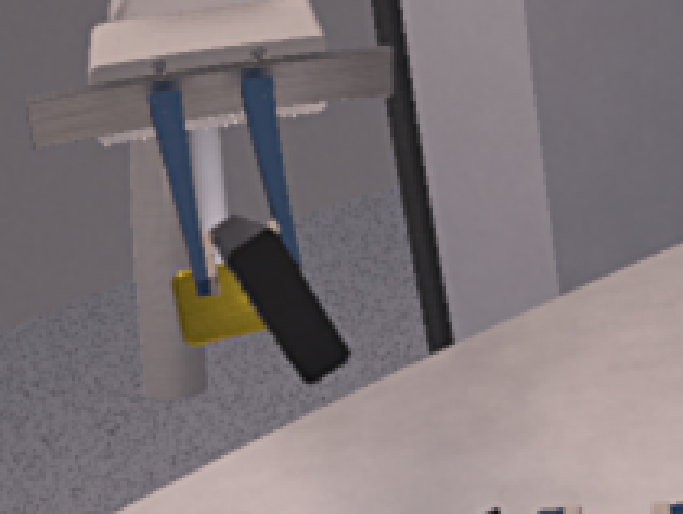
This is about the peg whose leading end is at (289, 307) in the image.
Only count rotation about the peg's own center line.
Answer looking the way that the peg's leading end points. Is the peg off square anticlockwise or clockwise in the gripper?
clockwise
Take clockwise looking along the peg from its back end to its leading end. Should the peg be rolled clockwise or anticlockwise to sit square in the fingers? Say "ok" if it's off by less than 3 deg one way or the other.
anticlockwise
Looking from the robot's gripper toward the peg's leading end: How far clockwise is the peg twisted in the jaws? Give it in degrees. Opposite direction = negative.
24
